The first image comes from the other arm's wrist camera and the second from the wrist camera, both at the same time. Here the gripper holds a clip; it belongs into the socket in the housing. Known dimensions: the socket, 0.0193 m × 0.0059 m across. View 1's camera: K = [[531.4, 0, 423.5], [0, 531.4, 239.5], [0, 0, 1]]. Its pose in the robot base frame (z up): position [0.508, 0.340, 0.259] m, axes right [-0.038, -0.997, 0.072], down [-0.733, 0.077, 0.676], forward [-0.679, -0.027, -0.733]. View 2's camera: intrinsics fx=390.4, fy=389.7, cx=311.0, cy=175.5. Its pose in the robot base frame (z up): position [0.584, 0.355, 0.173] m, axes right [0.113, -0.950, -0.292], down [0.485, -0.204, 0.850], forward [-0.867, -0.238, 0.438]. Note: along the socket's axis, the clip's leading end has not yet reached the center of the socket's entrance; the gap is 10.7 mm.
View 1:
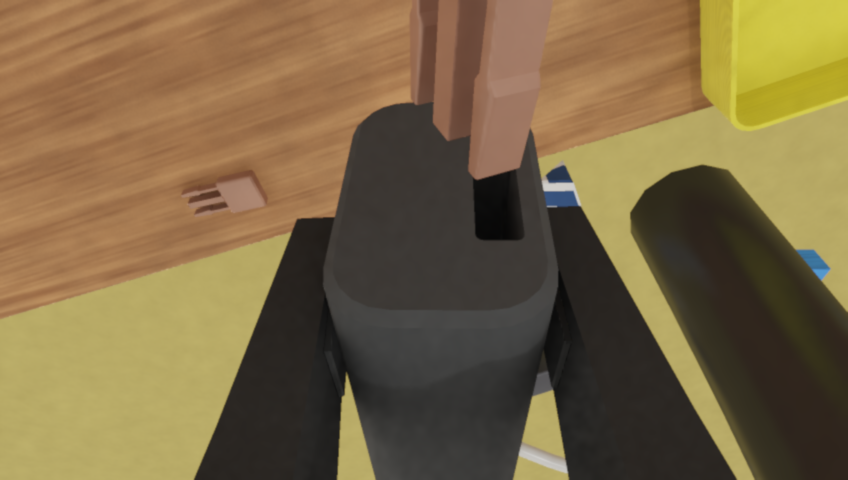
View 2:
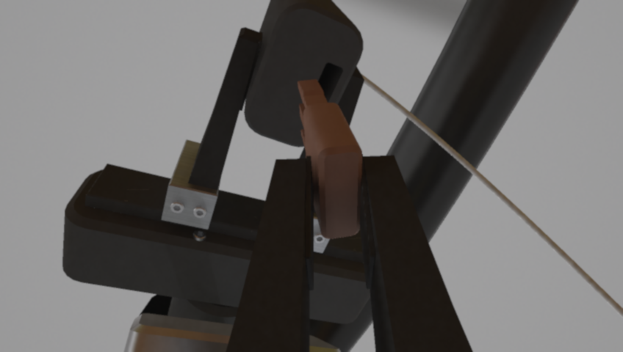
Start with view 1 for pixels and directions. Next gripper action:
Swing the clip's rear end 4° left, pivoting on its tip. Twist it 27° clockwise, as seen from its rear end. Shift the clip 4.5 mm right and 2.8 mm away from the camera. Then guide it straight in.
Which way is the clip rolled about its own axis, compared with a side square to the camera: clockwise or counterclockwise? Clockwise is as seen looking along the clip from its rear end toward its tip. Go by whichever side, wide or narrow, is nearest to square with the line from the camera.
Counterclockwise
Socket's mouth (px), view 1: (495, 187)
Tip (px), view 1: (461, 129)
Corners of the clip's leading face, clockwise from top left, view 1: (409, 97), (449, 88), (521, 167), (475, 180)
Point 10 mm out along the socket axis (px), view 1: (501, 122)
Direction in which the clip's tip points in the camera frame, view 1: [-0.03, 0.69, 0.72]
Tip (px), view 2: (308, 108)
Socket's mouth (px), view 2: (322, 93)
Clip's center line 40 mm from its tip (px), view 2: (337, 187)
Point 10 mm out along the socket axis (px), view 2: (326, 105)
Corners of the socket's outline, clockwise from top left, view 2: (326, 61), (344, 68), (318, 122), (301, 116)
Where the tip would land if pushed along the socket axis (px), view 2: (305, 95)
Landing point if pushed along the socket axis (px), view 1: (460, 200)
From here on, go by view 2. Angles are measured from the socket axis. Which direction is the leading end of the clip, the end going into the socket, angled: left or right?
left
